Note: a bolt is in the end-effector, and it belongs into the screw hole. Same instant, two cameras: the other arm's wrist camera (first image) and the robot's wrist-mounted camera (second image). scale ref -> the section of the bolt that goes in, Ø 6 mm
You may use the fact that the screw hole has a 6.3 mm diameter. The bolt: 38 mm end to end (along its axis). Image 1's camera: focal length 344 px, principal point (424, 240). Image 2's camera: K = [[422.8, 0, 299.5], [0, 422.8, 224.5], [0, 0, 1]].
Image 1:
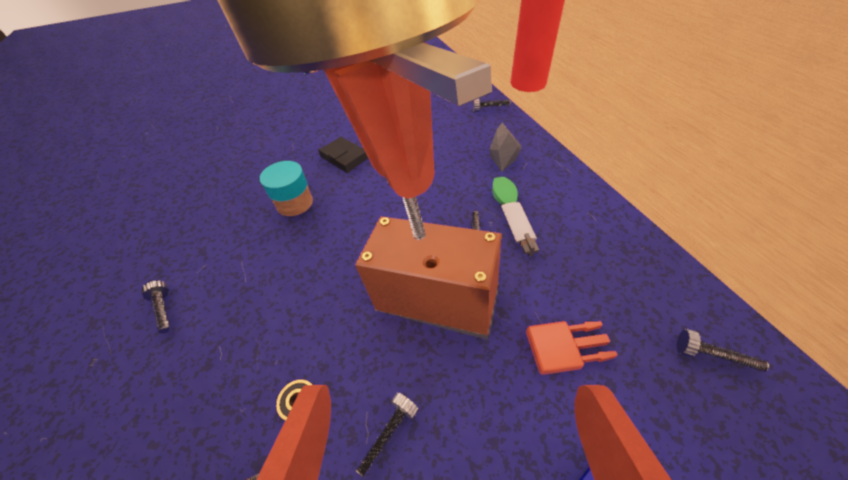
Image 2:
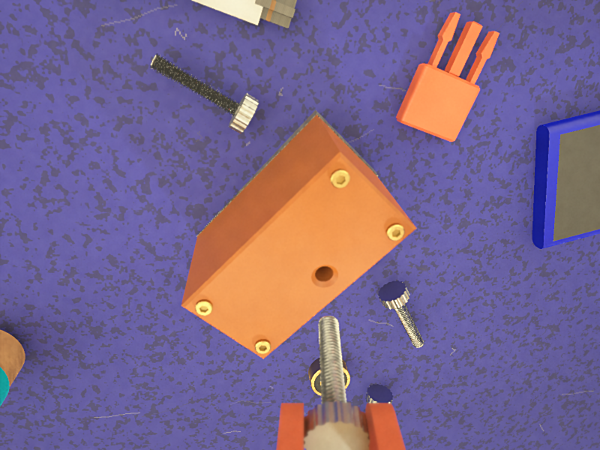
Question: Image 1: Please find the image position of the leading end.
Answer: (419, 236)
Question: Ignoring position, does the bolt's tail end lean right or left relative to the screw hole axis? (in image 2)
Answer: left
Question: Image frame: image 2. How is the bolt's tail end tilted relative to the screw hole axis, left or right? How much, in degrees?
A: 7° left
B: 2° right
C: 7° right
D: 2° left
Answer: A
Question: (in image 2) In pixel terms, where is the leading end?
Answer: (328, 322)
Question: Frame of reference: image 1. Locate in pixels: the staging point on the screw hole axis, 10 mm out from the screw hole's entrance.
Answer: (428, 250)
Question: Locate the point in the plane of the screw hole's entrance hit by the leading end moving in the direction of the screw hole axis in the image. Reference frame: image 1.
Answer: (424, 261)
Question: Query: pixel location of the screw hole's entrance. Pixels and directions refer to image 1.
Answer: (431, 261)
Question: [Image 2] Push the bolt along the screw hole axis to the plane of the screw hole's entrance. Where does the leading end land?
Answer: (318, 283)
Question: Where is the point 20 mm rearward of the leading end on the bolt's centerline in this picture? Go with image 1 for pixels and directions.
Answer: (411, 203)
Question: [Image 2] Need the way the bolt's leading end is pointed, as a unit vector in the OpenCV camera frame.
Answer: [0.01, -0.47, 0.88]
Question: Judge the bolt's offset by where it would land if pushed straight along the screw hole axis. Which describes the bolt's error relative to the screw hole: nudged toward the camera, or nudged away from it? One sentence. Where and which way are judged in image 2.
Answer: It's nudged away from the camera.
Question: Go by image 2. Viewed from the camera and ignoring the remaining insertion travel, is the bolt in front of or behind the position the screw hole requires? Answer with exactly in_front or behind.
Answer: behind
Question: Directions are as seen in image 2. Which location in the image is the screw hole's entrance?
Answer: (324, 276)
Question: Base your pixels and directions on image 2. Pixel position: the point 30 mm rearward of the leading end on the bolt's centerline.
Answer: (334, 410)
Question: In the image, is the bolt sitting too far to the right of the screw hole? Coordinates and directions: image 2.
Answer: No
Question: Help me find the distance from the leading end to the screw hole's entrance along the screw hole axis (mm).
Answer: 20.4 mm
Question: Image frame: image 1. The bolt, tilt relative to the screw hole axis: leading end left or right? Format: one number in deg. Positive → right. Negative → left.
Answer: 3
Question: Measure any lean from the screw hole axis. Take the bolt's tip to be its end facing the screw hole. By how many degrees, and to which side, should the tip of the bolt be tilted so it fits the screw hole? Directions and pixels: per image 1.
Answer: 3° to the left
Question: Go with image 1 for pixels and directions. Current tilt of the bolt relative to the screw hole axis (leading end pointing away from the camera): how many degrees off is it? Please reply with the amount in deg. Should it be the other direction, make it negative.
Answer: -6
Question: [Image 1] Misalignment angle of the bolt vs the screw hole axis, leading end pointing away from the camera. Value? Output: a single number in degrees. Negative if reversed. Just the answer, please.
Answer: -6
